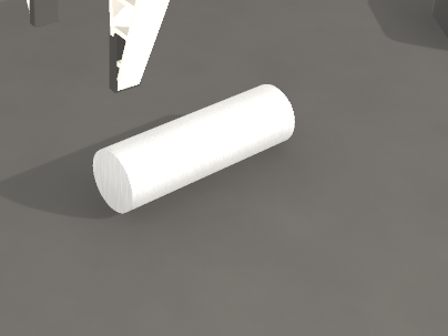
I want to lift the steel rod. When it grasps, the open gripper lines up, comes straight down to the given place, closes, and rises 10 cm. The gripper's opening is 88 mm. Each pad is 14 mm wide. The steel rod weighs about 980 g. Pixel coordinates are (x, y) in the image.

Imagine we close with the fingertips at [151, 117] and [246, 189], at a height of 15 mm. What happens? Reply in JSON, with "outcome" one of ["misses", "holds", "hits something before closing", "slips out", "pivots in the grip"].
{"outcome": "holds"}
